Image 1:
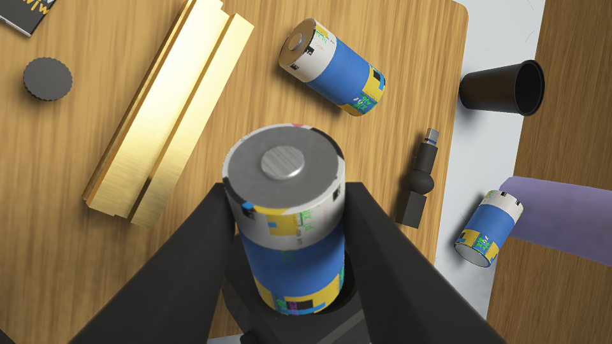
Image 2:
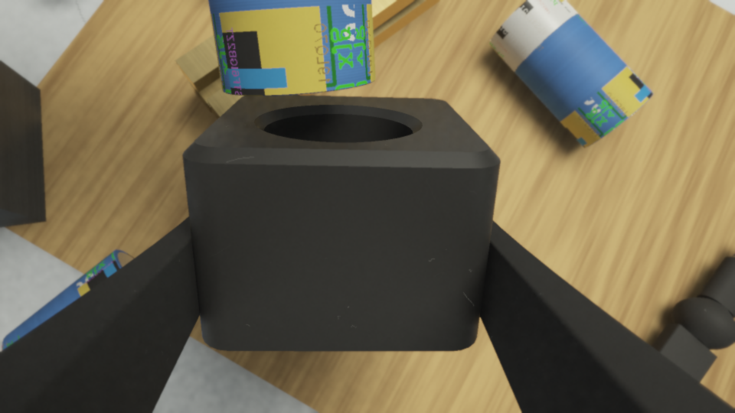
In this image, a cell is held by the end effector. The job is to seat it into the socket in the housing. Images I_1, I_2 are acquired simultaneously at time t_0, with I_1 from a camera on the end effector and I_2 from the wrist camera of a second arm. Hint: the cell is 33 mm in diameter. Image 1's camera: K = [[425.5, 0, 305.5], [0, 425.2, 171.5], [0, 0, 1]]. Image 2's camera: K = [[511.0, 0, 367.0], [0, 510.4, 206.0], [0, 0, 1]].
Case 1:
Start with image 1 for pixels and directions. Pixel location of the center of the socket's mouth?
(313, 269)
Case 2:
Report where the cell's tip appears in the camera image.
(299, 273)
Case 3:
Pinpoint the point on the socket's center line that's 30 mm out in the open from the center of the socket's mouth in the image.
(317, 224)
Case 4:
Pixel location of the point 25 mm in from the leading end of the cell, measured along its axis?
(294, 237)
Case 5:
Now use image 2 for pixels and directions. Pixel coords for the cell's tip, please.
(300, 85)
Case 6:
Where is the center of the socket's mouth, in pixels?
(339, 120)
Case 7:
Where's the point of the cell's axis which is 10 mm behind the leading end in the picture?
(295, 36)
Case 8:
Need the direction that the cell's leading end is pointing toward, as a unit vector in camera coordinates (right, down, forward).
[0.06, 0.93, 0.35]
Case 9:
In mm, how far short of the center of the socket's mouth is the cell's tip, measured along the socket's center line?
8.1 mm
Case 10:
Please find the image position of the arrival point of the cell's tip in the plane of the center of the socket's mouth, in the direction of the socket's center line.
(300, 121)
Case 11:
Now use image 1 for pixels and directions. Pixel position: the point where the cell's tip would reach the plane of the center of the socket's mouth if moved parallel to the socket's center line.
(299, 284)
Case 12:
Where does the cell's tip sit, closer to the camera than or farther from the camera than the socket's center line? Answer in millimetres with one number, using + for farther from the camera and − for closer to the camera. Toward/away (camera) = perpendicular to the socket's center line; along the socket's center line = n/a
-6.9
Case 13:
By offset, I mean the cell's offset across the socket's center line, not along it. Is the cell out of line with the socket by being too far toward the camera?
Yes
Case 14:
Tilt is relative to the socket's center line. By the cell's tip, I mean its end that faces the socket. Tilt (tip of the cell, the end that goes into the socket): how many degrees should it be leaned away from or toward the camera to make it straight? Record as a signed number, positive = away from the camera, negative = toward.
-2°
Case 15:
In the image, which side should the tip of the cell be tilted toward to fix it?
Left
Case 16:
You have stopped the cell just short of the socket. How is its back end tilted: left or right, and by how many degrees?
Left, 5°
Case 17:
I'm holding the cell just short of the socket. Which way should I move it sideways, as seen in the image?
Right.
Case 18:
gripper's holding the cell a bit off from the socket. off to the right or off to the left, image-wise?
to the left
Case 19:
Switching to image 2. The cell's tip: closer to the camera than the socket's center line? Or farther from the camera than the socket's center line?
closer
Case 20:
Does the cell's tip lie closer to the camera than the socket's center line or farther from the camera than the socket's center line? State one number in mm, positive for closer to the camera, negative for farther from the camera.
1.4
